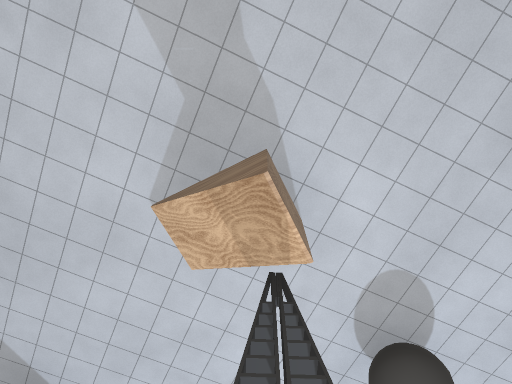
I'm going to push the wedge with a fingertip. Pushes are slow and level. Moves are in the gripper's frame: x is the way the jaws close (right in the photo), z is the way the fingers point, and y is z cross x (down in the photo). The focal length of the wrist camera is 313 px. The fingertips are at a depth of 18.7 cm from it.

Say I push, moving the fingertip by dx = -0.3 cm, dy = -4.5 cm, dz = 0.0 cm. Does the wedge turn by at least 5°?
Yes
